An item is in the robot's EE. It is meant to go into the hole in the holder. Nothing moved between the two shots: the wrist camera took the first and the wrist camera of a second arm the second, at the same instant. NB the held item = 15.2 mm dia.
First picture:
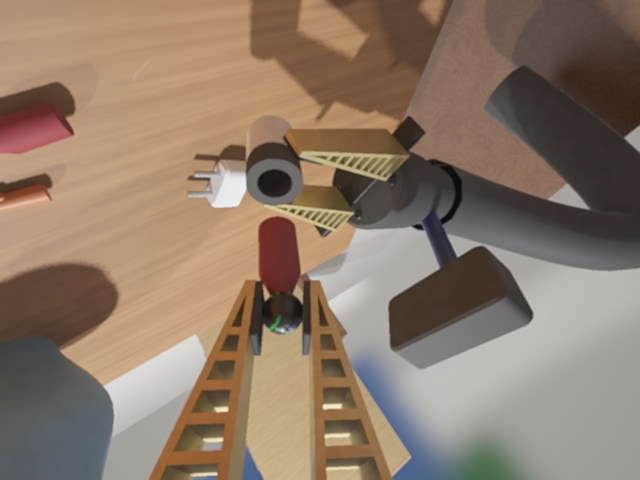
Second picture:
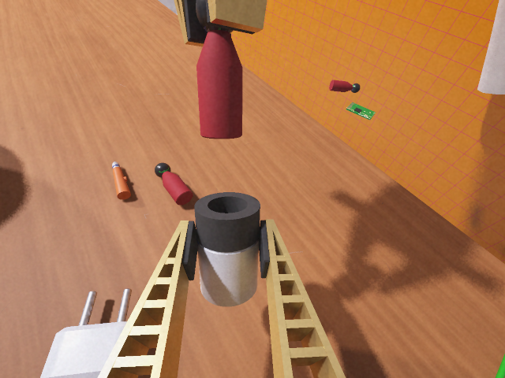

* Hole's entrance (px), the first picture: (274, 184)
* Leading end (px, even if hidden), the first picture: (277, 229)
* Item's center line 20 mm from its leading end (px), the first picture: (279, 268)
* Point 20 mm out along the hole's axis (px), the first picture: (276, 212)
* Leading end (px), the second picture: (221, 135)
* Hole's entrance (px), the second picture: (227, 204)
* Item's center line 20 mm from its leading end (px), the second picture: (220, 75)
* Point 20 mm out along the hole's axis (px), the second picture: (226, 156)
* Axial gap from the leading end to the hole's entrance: 27.9 mm
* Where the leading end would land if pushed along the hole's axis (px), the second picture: (223, 204)
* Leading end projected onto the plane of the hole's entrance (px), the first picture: (274, 187)

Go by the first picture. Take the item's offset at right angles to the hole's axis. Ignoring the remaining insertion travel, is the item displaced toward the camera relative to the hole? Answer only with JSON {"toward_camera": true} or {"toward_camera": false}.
{"toward_camera": false}

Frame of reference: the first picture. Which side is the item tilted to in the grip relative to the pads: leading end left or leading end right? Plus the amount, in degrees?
6° left

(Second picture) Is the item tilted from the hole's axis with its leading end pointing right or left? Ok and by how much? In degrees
0°
